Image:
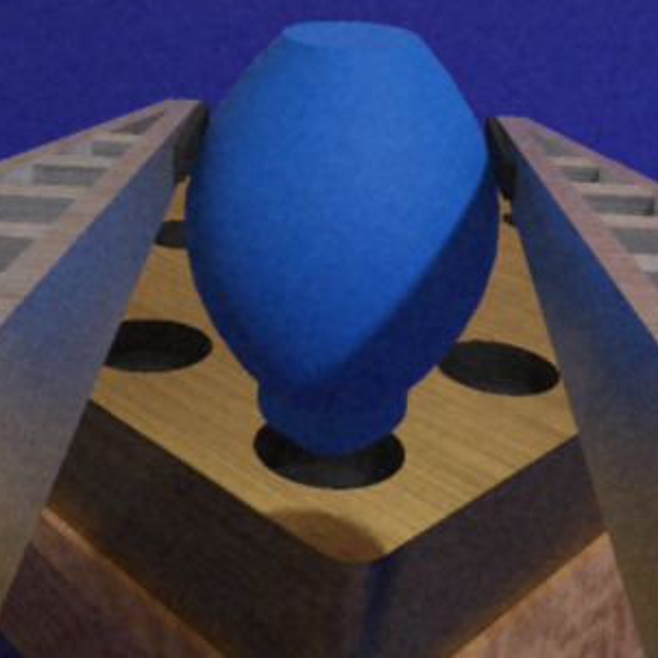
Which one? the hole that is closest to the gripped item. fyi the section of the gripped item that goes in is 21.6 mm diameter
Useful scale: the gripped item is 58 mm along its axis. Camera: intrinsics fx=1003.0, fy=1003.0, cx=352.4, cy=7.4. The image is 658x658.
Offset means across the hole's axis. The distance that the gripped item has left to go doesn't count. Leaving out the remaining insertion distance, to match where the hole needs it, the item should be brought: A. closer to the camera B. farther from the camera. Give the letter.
B
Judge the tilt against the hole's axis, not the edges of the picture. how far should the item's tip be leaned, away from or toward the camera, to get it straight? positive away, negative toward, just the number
-5°
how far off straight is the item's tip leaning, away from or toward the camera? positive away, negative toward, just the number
+5°
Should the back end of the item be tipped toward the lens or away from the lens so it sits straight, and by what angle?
Away from the lens, 5°
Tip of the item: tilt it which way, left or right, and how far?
2° to the left
